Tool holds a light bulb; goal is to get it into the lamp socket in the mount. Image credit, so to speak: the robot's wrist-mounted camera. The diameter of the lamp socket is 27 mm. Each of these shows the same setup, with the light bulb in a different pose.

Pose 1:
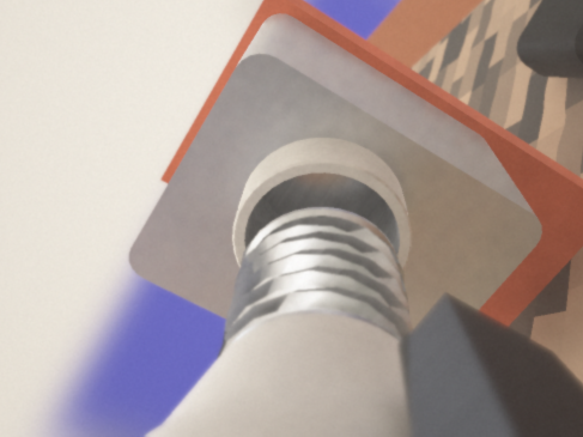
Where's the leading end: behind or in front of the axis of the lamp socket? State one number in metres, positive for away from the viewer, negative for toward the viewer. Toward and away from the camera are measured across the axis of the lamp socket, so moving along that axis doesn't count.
0.000
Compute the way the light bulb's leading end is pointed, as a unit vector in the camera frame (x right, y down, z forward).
[0.00, -0.38, 0.92]

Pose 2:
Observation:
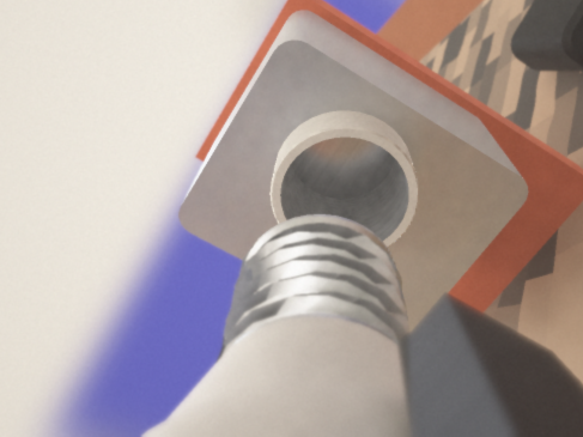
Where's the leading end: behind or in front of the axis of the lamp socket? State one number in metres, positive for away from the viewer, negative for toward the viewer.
0.000
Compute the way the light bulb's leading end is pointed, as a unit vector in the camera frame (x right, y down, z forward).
[0.00, -0.36, 0.93]

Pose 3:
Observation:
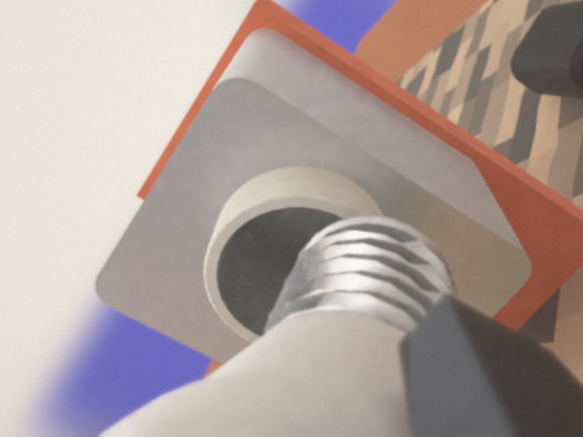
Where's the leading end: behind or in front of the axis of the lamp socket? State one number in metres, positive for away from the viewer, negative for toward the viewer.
-0.001
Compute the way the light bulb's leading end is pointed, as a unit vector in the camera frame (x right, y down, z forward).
[0.19, -0.33, 0.92]

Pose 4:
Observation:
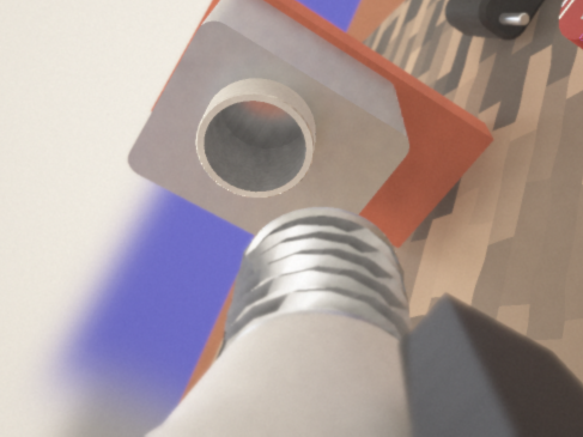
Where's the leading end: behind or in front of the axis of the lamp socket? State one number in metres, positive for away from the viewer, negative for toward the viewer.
-0.013
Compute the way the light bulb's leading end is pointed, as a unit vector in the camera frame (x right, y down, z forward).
[0.00, -0.38, 0.92]

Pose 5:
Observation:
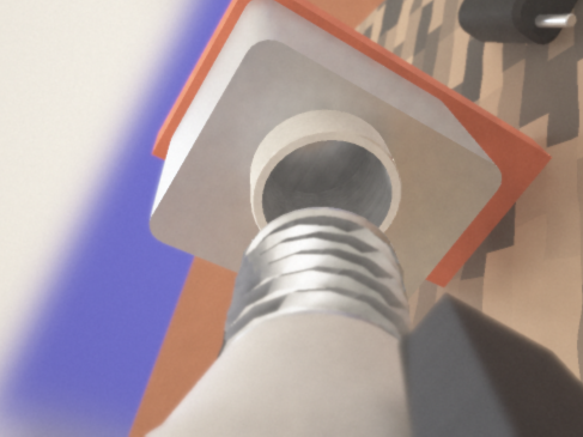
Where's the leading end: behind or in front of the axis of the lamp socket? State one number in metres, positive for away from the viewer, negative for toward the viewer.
-0.004
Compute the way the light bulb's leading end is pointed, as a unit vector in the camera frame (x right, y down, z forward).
[0.00, -0.38, 0.92]

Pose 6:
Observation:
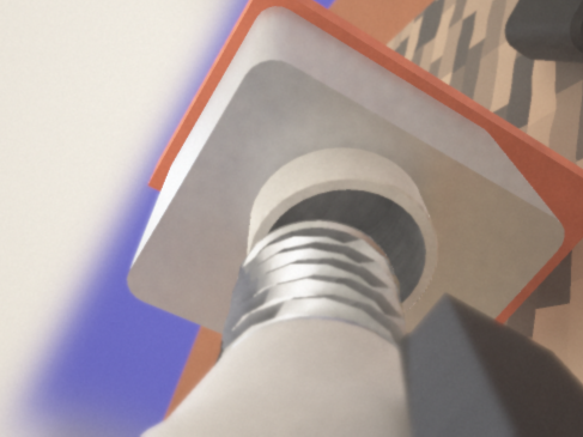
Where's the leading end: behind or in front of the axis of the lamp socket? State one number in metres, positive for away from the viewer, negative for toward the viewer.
0.003
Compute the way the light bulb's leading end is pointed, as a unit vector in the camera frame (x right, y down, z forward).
[-0.01, -0.34, 0.94]

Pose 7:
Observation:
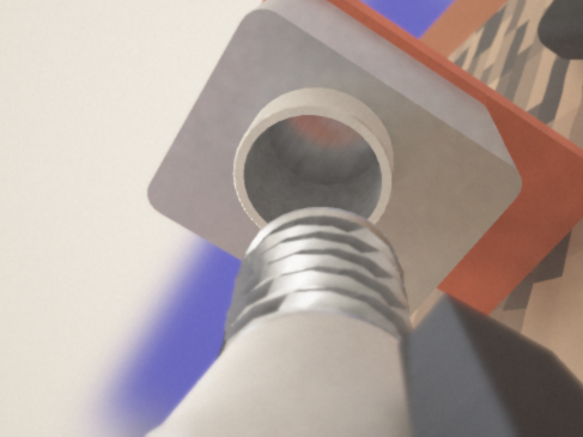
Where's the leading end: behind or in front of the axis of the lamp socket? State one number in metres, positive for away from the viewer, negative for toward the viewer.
0.004
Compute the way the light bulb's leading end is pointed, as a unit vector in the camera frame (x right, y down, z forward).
[0.00, -0.38, 0.92]

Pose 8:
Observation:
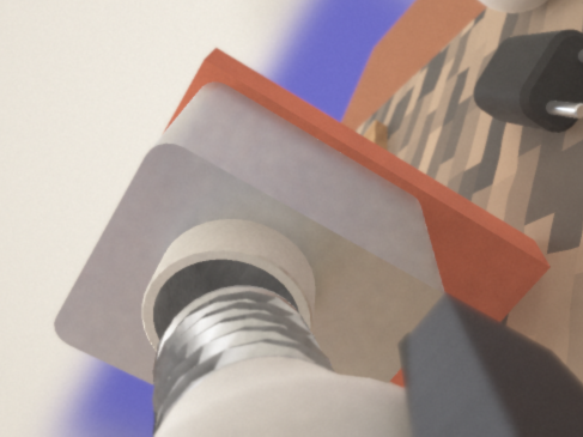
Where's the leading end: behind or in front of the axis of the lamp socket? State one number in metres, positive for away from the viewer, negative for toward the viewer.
-0.003
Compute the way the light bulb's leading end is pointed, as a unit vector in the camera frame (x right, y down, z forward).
[-0.28, -0.13, 0.95]
